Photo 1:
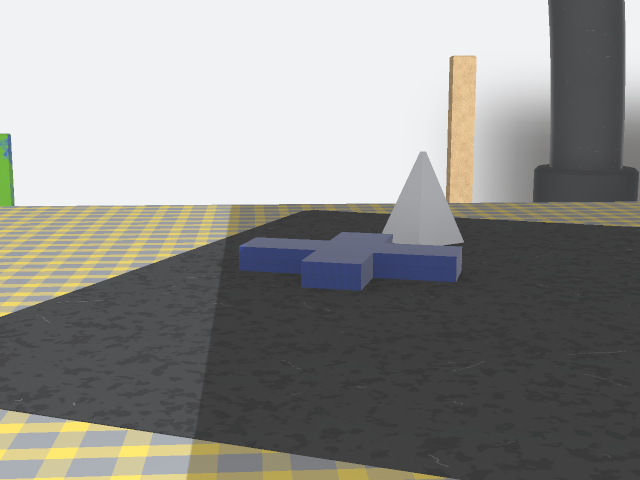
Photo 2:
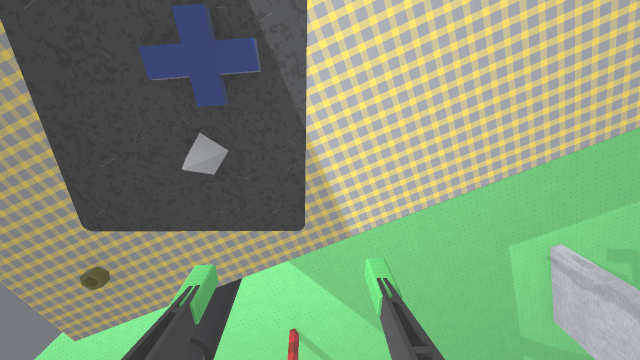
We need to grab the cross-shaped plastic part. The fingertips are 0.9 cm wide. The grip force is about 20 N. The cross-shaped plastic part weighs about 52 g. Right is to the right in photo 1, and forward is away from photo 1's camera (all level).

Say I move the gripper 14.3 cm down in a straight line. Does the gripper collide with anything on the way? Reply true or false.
false
